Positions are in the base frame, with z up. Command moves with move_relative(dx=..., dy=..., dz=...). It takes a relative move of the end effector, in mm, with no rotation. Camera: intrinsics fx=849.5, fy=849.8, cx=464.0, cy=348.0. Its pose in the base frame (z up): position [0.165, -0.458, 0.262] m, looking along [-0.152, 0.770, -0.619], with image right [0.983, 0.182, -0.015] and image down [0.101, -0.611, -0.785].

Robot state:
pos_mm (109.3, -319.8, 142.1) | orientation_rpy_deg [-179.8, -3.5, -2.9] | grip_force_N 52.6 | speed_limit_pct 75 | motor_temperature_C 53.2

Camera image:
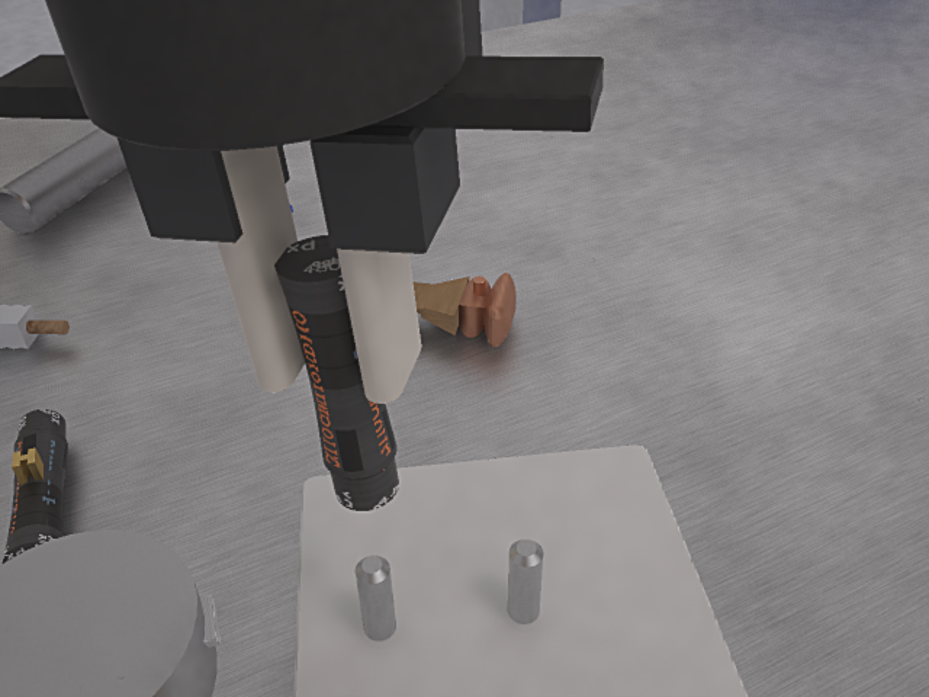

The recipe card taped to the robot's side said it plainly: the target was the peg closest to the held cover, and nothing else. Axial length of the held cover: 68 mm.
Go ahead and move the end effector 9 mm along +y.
move_relative(dx=0.0, dy=9.0, dz=0.0)
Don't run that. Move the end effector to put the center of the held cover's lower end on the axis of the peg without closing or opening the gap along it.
move_relative(dx=-0.7, dy=-2.1, dz=0.0)
